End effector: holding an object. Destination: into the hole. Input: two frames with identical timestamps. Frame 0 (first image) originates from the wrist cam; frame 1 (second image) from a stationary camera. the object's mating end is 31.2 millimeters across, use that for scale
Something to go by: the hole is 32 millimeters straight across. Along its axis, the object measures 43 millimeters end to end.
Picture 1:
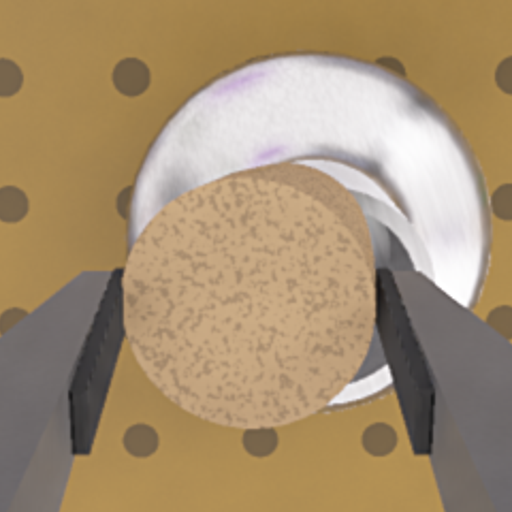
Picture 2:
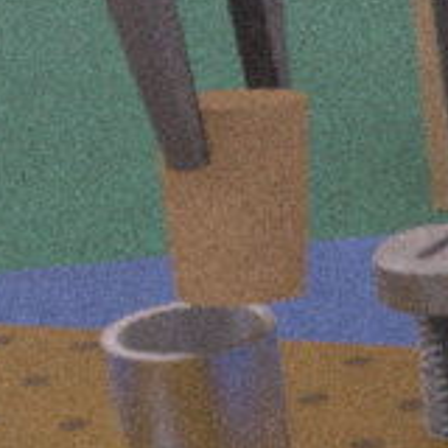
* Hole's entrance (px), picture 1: [325, 297]
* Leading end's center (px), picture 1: [285, 247]
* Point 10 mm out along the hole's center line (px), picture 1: [329, 311]
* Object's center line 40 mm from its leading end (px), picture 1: [249, 301]
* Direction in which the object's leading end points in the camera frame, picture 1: [0.15, -0.21, 0.97]
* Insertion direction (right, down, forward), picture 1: [0.00, -0.21, 0.98]
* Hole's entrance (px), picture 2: [189, 329]
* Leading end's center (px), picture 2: [240, 294]
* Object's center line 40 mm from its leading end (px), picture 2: [231, 110]
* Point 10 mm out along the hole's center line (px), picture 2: [183, 285]
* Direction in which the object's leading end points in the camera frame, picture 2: [0.04, 0.99, 0.15]
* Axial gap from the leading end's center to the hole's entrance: 6.0 mm
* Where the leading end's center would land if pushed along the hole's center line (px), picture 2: [243, 320]
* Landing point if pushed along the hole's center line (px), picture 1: [284, 241]
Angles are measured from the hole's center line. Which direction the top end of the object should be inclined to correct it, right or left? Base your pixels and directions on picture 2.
It should be inclined to the left.
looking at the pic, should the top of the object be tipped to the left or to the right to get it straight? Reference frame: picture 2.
left
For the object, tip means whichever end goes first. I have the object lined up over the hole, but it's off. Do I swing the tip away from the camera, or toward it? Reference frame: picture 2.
Away from the camera.
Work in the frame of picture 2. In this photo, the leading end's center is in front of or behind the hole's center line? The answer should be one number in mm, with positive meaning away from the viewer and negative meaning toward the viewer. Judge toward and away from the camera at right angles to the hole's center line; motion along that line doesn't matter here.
1.4
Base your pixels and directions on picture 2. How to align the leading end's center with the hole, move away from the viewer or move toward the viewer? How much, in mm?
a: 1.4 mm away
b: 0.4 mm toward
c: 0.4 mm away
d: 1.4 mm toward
d
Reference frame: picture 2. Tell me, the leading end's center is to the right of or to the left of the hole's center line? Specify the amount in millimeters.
Right, 12.0 mm
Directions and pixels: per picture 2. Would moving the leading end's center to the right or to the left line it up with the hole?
Left
